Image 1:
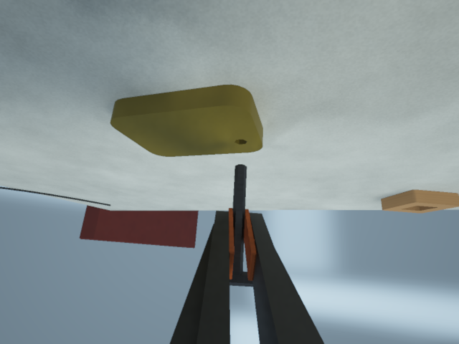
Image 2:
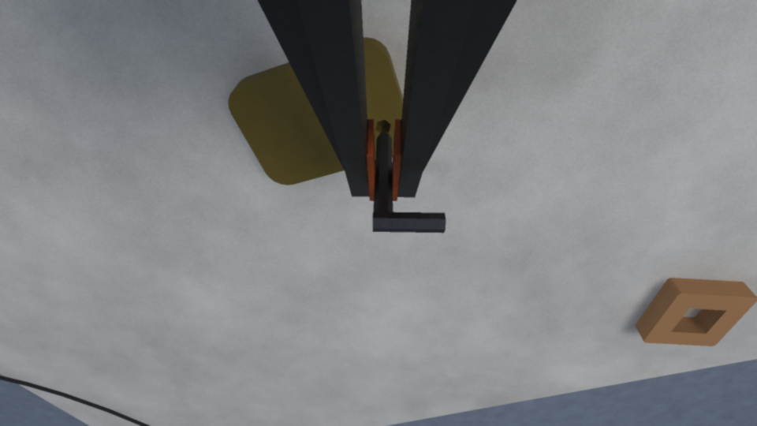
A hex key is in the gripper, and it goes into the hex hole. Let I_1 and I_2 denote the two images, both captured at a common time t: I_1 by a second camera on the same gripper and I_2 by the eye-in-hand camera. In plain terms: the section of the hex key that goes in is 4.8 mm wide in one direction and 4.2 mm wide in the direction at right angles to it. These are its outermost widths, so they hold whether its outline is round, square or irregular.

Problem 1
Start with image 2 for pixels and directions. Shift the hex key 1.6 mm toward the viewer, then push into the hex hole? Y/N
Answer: No. That move goes the wrong way. Roll the hex key 18.5° anticlockwise, as seen from its tail end. Move the hex key 1.6 mm away from the viewer. Then guide it straight in.
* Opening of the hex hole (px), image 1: (240, 141)
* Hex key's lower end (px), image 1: (240, 165)
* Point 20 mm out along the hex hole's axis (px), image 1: (238, 188)
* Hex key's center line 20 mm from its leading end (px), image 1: (238, 216)
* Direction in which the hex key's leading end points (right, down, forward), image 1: [0.06, -0.95, 0.30]
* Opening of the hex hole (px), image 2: (383, 127)
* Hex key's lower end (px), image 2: (384, 138)
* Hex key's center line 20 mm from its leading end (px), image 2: (383, 173)
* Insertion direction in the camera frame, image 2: [0.02, -0.62, 0.79]
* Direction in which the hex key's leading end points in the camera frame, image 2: [0.02, -0.62, 0.79]
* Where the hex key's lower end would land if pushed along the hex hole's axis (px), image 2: (384, 122)
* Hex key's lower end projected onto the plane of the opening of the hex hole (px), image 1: (242, 140)
